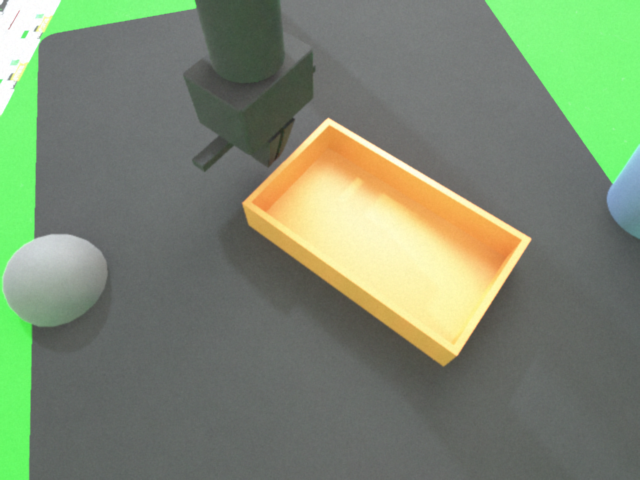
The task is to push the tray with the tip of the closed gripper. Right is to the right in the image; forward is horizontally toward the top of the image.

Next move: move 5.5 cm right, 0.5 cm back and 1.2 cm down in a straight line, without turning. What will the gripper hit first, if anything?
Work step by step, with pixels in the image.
Path of the gripper's tip: (266, 157) to (342, 172)
Height above the table: 1.3 cm to 0.1 cm
After 1.0 cm, a finger hits the tray at (290, 156).
Answer: The tray
